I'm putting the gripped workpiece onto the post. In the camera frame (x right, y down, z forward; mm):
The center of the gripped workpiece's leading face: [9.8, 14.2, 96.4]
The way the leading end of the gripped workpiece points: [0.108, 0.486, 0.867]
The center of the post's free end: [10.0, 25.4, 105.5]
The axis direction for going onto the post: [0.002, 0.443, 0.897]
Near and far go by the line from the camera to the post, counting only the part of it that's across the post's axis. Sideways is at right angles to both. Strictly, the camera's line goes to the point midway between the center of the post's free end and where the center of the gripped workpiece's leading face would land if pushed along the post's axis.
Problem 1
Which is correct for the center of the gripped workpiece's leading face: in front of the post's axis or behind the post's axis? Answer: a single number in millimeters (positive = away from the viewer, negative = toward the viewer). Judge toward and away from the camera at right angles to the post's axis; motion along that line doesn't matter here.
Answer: 5.6
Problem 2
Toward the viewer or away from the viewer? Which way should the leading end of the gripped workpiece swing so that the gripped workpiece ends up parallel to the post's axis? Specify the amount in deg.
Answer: 1° away
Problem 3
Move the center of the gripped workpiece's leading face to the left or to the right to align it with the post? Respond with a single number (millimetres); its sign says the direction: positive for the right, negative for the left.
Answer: 2.3
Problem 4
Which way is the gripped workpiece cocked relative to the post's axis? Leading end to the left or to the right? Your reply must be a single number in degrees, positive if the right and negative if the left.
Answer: 7
